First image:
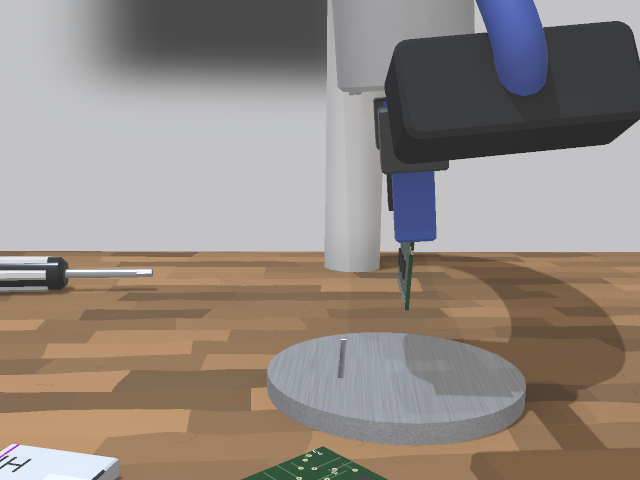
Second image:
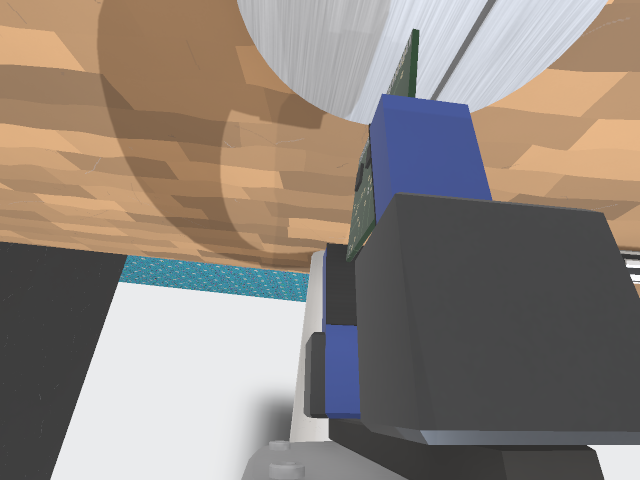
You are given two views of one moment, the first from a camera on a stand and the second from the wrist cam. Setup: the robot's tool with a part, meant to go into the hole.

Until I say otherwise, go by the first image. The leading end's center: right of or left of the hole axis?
Right
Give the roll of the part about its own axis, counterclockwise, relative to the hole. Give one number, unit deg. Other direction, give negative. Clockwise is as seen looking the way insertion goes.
0
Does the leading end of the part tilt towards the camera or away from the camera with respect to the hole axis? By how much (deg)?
0°
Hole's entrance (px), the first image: [342, 357]
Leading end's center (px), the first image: [402, 295]
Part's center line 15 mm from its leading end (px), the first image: [405, 261]
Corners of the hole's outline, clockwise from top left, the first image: [341, 339], [346, 339], [343, 378], [338, 377]
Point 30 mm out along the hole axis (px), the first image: [343, 291]
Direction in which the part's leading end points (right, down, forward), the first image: [-0.06, 0.98, 0.16]
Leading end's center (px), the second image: [382, 109]
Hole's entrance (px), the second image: [458, 56]
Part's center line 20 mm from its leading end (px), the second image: [376, 164]
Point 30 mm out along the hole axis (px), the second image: [463, 127]
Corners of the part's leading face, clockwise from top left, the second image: [411, 30], [418, 31], [364, 158], [359, 157]
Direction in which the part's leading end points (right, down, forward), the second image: [0.15, -0.91, 0.38]
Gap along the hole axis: 29 mm
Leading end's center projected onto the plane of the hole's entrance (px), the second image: [386, 41]
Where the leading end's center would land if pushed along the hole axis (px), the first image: [400, 359]
